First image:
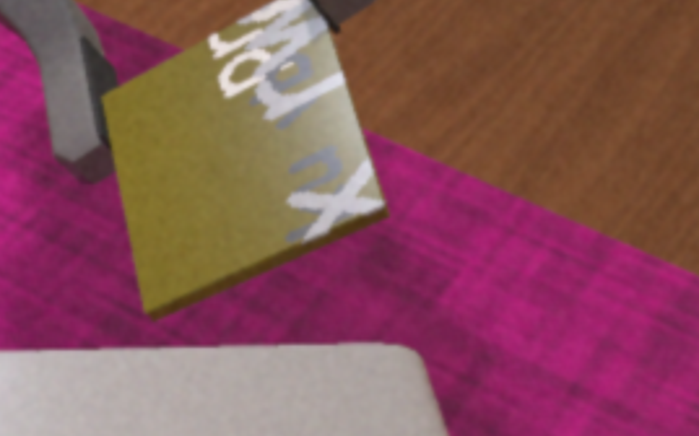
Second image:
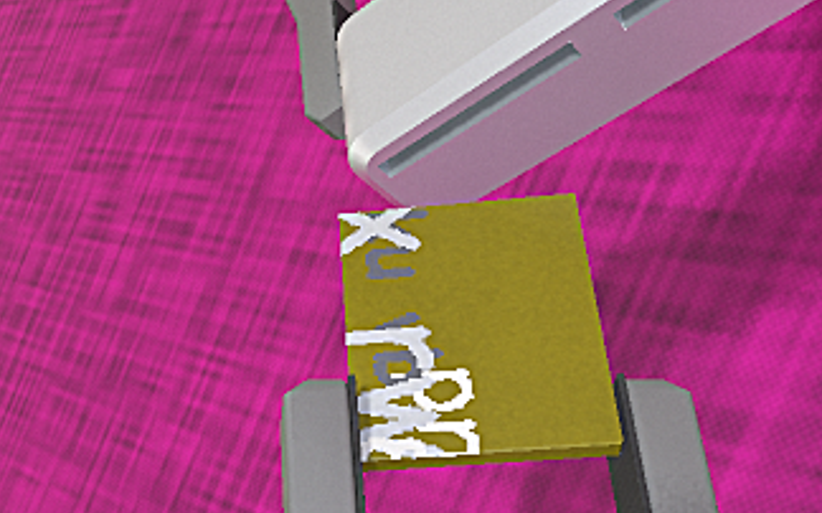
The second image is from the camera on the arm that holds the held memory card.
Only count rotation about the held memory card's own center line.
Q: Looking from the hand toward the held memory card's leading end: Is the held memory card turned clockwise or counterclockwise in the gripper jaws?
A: Counterclockwise
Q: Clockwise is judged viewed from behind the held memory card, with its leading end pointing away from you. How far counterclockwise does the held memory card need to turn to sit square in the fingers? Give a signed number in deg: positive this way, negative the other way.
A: -8
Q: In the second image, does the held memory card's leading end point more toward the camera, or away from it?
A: Away
